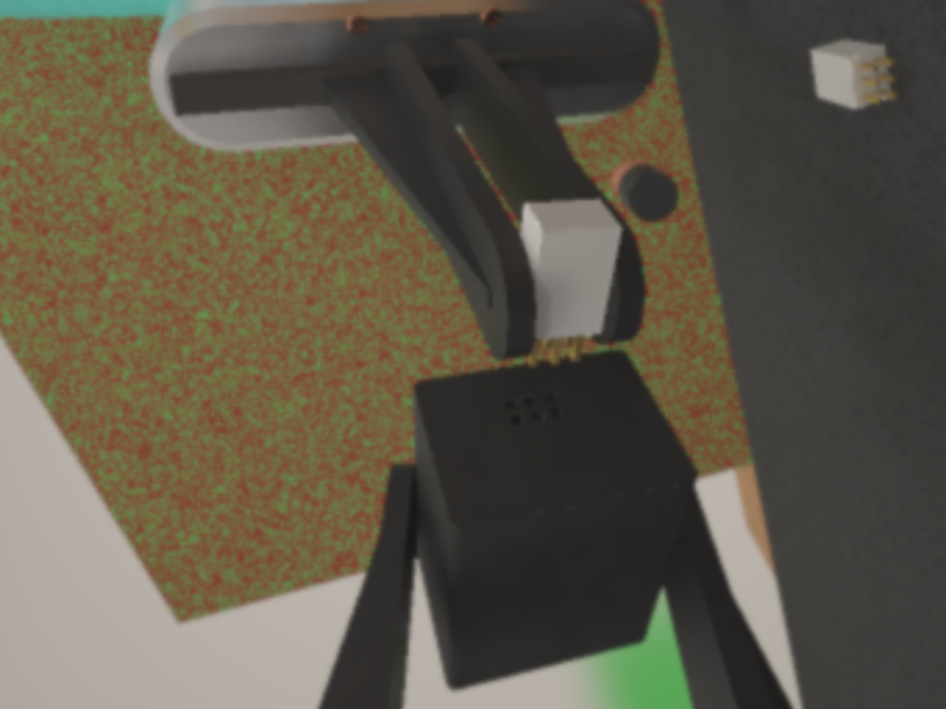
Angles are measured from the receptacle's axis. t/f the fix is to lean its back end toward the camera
true
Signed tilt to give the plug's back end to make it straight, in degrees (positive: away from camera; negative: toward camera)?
-4°
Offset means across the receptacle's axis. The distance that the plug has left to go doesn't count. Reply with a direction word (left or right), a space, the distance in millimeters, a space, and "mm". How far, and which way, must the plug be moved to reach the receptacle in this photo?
left 2 mm
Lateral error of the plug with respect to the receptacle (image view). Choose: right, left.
Right
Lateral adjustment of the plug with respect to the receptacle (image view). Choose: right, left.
Left
